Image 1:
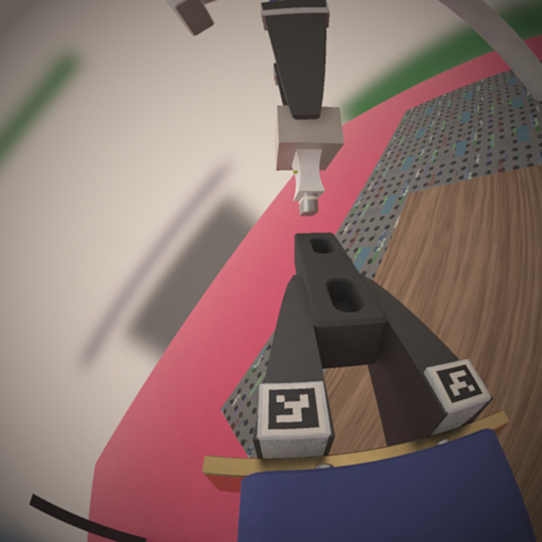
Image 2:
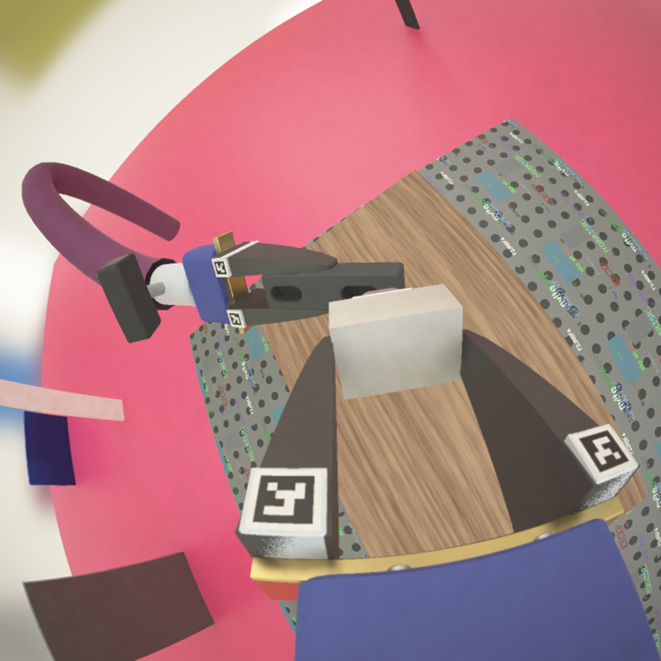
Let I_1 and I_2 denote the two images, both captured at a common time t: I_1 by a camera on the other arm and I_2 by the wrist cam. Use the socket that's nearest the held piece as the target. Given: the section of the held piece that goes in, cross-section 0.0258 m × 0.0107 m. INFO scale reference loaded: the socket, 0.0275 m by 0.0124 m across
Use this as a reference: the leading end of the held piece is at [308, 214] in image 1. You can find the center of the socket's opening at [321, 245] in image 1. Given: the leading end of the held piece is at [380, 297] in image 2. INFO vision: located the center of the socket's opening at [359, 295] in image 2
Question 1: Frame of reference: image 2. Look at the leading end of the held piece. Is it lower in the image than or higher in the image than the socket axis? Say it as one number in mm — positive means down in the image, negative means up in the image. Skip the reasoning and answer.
-9.1
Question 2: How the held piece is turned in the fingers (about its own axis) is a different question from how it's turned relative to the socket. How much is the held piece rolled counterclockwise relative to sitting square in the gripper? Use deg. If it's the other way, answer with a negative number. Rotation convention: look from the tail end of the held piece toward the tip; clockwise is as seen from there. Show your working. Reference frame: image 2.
Across its tip, its midline runs from [362, 300] to [399, 294]
Square in the fingers, that would run from [361, 297] to [399, 296]
So it's rolled about 7° counterclockwise
Answer: 7
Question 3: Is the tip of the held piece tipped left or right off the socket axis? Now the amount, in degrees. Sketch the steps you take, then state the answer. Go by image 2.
Tip at [380, 297]
50 mm back along its center line: [394, 337]
If it were straight, that would be at [357, 338]
The difference has a component of 35.8 px right
At about 1.98 px/mm, that's 35.8 / 1.98 = 18.1 mm
Its tail end leans asin(18.1 / 50) = 21° that way, so its tip points left
Answer: Left, 21°
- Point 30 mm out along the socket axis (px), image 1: [322, 198]
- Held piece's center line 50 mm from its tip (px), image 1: [304, 146]
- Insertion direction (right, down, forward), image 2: [0.36, -0.50, 0.79]
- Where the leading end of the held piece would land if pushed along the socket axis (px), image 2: [386, 287]
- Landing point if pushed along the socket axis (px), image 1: [308, 235]
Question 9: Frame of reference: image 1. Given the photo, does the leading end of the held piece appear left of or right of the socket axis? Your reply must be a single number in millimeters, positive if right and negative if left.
-8.8
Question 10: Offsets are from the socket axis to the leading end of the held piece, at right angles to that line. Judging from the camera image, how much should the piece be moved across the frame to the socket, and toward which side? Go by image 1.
8.8 mm toward the right
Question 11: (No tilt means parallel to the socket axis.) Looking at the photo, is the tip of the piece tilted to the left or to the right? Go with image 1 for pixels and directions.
To the right.
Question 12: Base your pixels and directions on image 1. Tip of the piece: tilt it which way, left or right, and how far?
3° to the left
